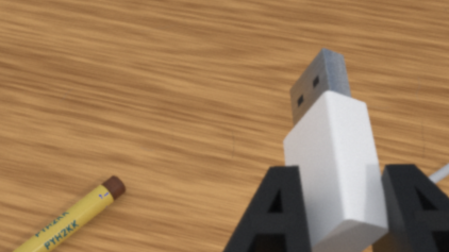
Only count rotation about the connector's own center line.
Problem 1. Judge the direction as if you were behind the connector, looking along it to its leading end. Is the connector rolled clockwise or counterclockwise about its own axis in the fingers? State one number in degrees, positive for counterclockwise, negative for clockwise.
-25.9
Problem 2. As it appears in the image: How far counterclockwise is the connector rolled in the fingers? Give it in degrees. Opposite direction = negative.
-25.9
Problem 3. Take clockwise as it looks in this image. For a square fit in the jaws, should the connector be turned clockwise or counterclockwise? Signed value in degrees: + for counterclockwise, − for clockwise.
25.9
